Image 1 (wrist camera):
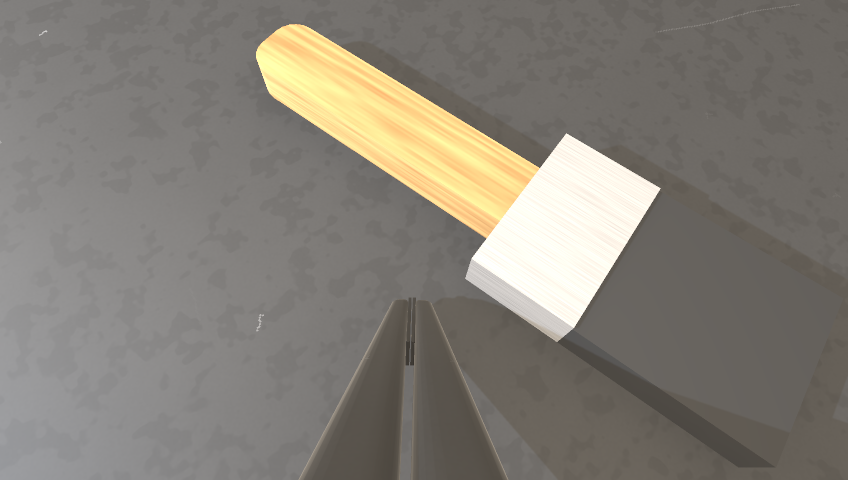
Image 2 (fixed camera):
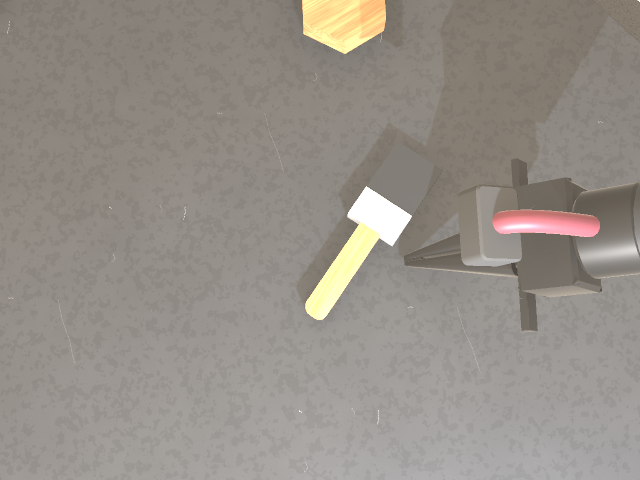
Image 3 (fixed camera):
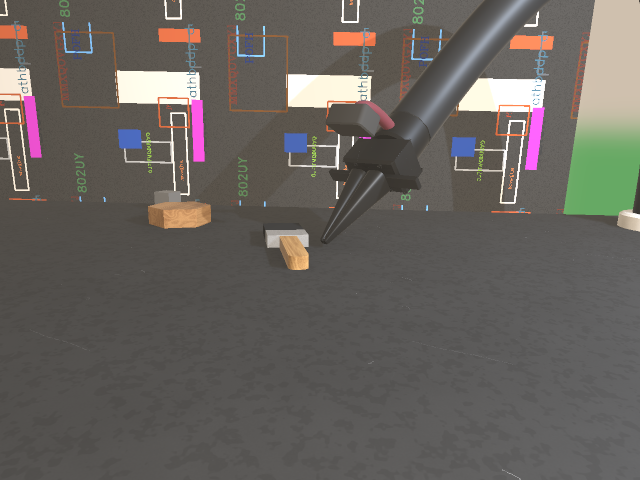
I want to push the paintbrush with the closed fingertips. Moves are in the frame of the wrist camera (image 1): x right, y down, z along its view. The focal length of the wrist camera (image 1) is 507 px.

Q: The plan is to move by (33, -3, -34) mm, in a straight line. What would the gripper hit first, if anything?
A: Nothing
